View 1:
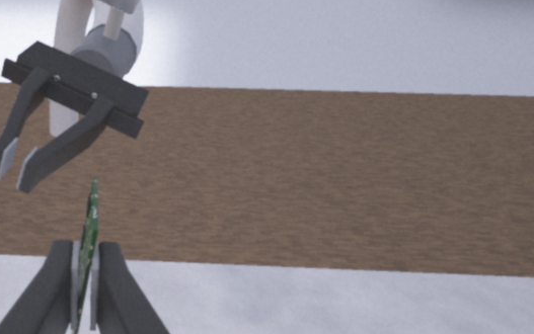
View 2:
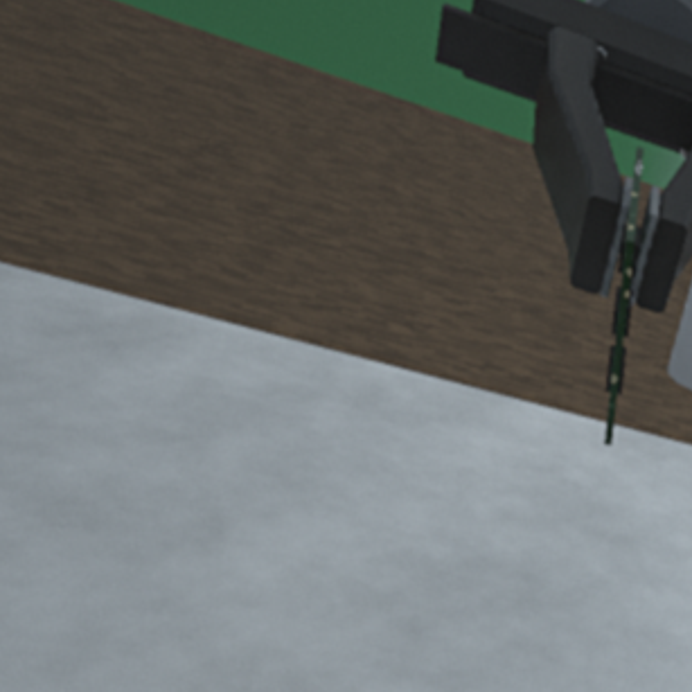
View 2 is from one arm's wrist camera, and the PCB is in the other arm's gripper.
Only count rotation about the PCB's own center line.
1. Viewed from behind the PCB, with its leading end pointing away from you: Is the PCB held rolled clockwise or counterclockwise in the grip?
Clockwise
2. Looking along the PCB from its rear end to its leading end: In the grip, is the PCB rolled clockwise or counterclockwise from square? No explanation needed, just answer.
Clockwise
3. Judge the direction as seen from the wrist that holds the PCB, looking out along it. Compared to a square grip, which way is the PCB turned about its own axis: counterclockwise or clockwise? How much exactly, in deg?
Clockwise, 8°
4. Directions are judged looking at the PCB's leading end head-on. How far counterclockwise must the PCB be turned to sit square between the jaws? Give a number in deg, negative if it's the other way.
-8
